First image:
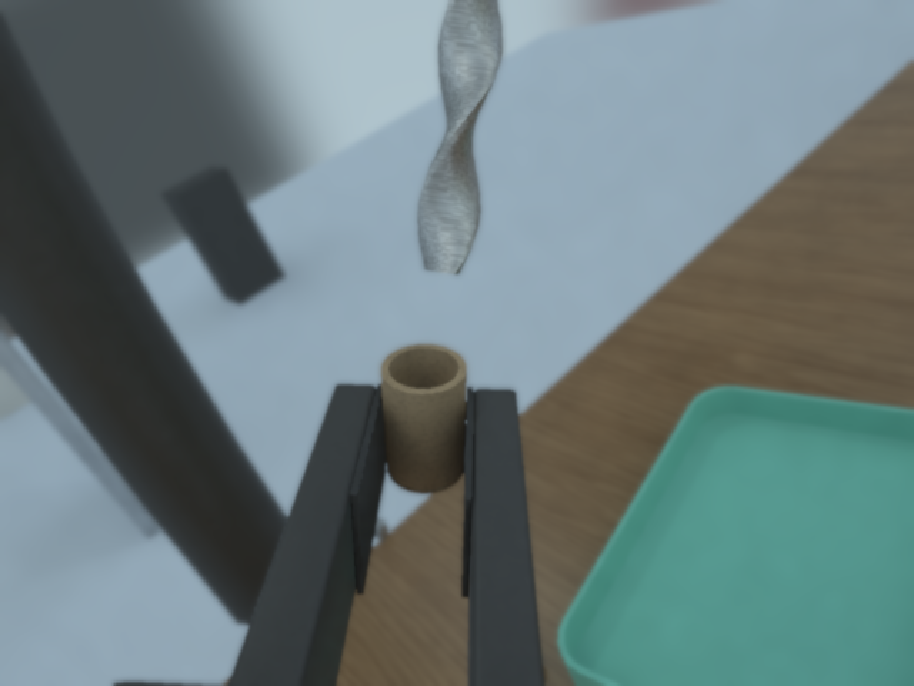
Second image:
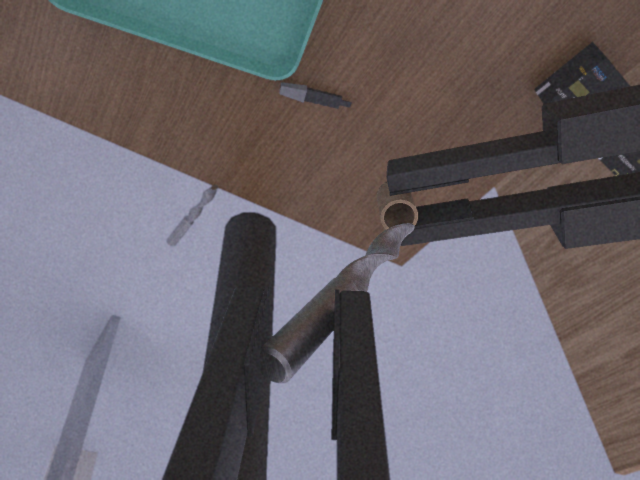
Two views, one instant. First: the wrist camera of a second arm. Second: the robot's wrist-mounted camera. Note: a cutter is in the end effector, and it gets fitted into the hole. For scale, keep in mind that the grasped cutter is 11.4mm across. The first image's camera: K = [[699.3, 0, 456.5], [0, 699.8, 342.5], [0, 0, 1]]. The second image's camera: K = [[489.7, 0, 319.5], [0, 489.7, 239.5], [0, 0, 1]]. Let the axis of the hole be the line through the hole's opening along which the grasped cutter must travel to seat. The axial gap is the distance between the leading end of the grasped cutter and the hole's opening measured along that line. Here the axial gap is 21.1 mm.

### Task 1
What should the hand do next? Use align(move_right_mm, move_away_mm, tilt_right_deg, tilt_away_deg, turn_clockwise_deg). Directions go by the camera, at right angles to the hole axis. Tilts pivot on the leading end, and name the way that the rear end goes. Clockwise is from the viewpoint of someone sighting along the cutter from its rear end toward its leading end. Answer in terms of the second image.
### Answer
align(-0.1, 3.5, 26, 9, 0)
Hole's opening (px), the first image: [423, 367]
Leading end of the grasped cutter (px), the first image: [441, 272]
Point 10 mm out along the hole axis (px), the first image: [422, 324]
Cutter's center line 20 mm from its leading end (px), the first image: [456, 158]
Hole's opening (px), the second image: [399, 217]
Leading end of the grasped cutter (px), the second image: [403, 230]
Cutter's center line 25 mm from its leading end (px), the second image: [378, 255]
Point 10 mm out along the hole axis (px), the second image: [401, 226]
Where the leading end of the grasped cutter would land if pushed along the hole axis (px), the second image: [397, 210]
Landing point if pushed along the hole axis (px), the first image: [441, 367]

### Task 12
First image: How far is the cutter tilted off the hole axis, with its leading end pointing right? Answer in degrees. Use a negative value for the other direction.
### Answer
-8

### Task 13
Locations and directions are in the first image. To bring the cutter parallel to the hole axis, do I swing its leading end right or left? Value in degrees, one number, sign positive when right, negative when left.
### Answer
8
